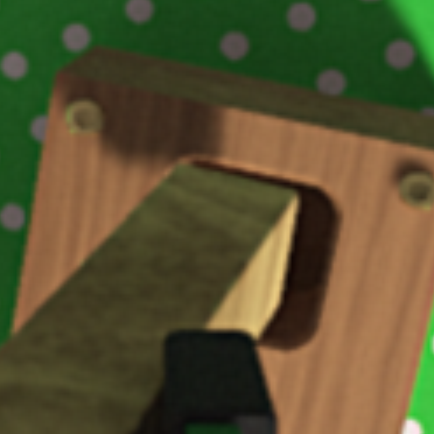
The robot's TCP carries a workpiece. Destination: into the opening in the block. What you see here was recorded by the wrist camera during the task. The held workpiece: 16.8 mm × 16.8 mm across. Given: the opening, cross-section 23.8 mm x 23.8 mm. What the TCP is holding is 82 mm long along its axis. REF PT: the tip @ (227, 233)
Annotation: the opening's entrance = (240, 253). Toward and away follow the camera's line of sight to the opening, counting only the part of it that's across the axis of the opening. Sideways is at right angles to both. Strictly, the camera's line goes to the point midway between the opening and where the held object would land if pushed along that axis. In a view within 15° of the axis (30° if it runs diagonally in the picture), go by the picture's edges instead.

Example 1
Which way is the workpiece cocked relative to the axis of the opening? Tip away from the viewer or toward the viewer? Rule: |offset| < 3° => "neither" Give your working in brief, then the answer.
Tip at (227, 233)
50 mm back along its center line: (101, 399)
If it were straight, that would be at (163, 360)
The difference has a component of 65.4 px away from the viewer
At about 9.02 px/mm, that's 65.4 / 9.02 = 7.3 mm
Its tail end leans asin(7.3 / 50) = 8° that way, so its tip points toward the viewer
So: Toward

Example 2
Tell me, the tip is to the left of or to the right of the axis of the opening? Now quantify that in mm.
Left, 2.8 mm

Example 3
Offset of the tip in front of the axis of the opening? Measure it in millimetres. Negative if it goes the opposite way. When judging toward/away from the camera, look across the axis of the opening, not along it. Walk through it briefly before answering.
Tip at (227, 233), opening at (240, 253)
Gap along the axis ≈ 12.8 mm
Pushed straight in, it lands at (239, 210)
Its miss has a component of 38.4 px toward the viewer
Scale that way ≈ 6.77 px/mm
Offset = 38.4 / 6.77 = 5.7 mm
So: 5.7

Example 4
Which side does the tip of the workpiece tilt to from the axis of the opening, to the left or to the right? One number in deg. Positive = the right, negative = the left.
5

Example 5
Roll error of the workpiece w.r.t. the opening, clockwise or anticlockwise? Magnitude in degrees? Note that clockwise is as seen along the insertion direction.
Anticlockwise, 1°

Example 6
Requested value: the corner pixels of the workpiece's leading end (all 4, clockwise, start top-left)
(179, 164), (296, 192), (275, 303), (162, 272)

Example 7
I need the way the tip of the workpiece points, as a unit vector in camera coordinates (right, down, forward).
[0.34, -0.29, 0.89]

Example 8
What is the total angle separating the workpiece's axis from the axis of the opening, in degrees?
10°
